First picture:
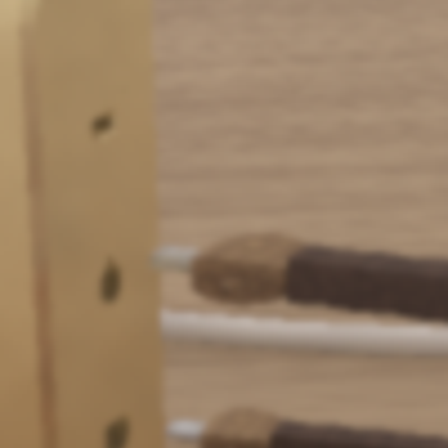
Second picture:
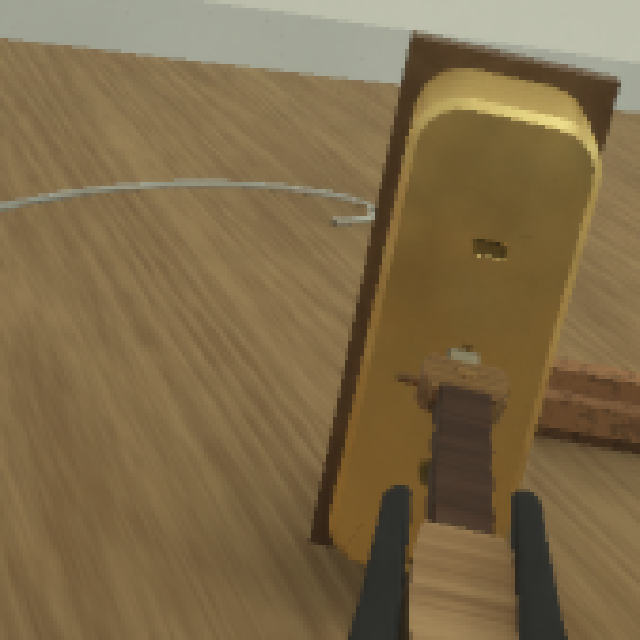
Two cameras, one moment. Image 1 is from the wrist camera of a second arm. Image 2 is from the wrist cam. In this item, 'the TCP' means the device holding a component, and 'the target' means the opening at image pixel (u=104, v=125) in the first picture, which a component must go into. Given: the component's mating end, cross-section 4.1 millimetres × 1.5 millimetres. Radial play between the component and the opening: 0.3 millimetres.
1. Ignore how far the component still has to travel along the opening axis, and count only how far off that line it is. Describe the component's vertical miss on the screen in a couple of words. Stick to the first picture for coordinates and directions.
Too far down
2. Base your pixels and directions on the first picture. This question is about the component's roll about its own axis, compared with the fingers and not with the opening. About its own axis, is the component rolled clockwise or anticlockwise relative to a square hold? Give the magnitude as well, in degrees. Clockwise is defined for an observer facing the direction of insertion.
Hard to tell from this view: somewhere between 25 deg clockwise and 4 deg anticlockwise. A closer look or another angle would help.
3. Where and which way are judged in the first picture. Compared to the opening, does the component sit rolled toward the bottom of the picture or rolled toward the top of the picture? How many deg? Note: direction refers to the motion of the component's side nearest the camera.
Can't tell exactly from this view: somewhere between 22 deg up and 7 deg down. I'd look again from closer, or from another side.
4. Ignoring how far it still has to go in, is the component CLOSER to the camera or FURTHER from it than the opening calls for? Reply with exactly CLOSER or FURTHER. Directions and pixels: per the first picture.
FURTHER
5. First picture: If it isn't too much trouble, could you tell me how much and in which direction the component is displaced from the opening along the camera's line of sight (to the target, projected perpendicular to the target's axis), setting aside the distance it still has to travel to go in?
3.1 mm away from the camera
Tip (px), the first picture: (158, 257)
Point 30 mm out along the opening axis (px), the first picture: (391, 148)
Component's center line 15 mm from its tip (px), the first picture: (297, 273)
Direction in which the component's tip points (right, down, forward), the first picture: [-0.86, -0.15, 0.49]
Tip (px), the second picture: (463, 355)
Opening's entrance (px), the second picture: (489, 248)
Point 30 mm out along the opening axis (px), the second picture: (492, 336)
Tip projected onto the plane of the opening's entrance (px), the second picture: (463, 338)
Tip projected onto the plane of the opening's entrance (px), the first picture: (106, 251)
